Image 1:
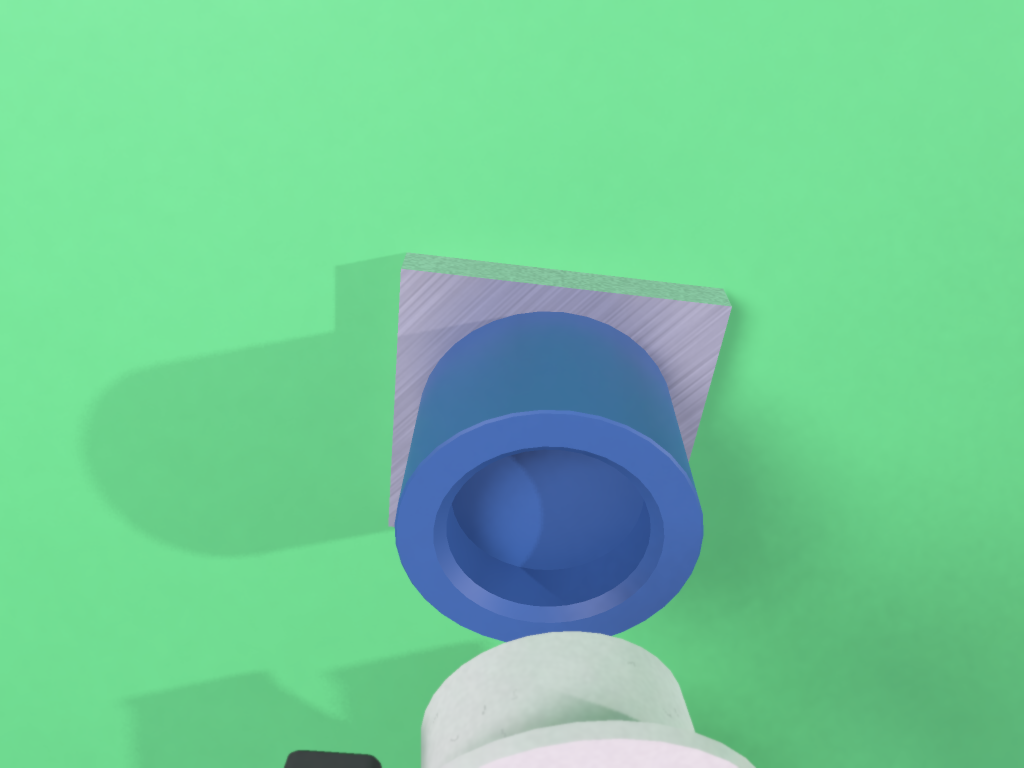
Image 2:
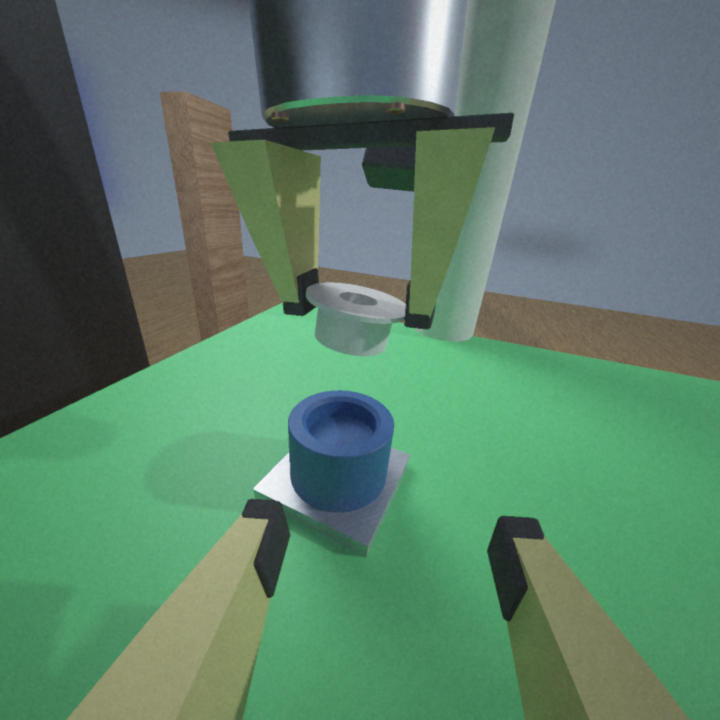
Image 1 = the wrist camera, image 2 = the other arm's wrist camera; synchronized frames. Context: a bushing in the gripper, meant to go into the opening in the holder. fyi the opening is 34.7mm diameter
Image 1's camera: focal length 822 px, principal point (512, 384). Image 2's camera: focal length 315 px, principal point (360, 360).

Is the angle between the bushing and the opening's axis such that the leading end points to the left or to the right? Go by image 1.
left

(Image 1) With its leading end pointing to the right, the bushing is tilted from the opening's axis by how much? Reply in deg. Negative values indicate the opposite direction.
-7

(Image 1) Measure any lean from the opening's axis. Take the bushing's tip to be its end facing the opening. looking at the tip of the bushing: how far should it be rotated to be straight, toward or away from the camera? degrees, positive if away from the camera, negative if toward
-2°

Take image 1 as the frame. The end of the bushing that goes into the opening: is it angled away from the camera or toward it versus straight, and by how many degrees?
Away from the camera, 2°

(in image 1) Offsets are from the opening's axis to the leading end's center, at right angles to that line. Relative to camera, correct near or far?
Far

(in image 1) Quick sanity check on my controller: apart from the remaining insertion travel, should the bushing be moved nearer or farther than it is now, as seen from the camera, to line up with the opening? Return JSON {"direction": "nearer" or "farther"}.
{"direction": "farther"}
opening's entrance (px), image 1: (548, 541)
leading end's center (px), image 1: (553, 729)
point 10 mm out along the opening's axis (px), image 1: (549, 584)
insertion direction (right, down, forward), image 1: [0.02, -0.51, 0.86]
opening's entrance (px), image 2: (341, 418)
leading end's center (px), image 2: (350, 339)
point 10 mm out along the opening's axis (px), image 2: (343, 401)
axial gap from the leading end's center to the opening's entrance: 40 mm
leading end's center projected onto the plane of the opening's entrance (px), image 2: (345, 412)
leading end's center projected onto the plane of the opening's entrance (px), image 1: (548, 515)

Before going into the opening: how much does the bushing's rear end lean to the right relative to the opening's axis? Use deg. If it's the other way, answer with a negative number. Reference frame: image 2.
7

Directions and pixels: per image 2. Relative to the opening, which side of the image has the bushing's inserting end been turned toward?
Left
